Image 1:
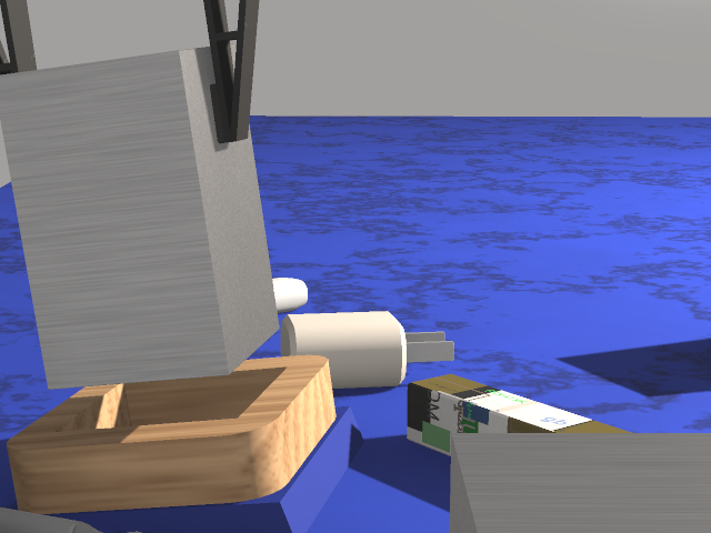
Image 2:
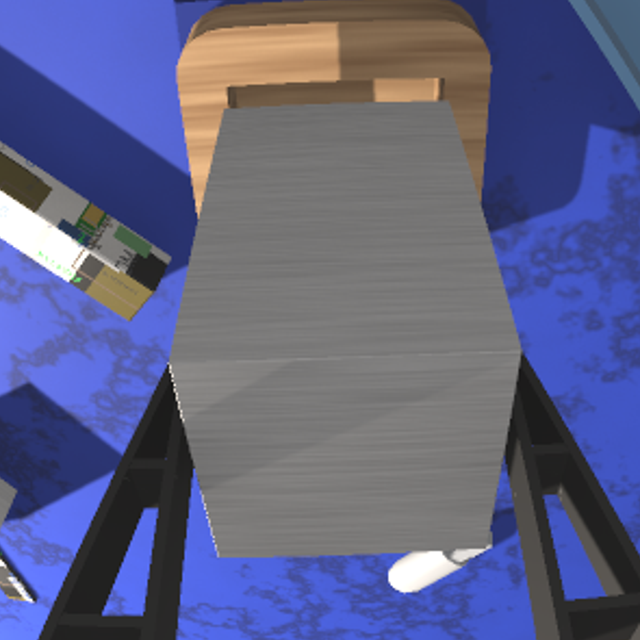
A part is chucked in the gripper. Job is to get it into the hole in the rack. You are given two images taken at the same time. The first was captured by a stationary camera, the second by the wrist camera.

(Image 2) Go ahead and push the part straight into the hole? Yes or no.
Yes. It's lined up and straight, so slide it straight in.
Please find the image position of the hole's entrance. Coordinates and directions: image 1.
[176, 397]
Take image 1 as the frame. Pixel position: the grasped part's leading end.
[169, 358]
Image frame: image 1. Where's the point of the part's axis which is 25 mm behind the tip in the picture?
[154, 263]
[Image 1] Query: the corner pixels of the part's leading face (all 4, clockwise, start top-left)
[48, 389], [118, 343], [279, 329], [229, 375]
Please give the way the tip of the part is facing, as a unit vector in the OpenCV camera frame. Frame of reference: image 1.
[0.13, 0.98, 0.17]
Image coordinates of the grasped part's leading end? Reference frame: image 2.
[339, 198]
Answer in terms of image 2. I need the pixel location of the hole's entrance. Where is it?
[338, 174]
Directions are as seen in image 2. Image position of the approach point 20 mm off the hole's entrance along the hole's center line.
[340, 221]
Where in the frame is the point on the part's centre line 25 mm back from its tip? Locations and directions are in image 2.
[342, 264]
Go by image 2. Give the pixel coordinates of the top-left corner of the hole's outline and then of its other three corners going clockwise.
[226, 86], [444, 78], [436, 253], [246, 260]
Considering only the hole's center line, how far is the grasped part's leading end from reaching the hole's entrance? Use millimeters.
10.7 mm
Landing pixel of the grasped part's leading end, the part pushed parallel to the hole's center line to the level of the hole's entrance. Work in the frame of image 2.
[338, 173]
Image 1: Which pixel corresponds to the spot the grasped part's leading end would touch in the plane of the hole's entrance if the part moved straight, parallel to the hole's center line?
[176, 397]
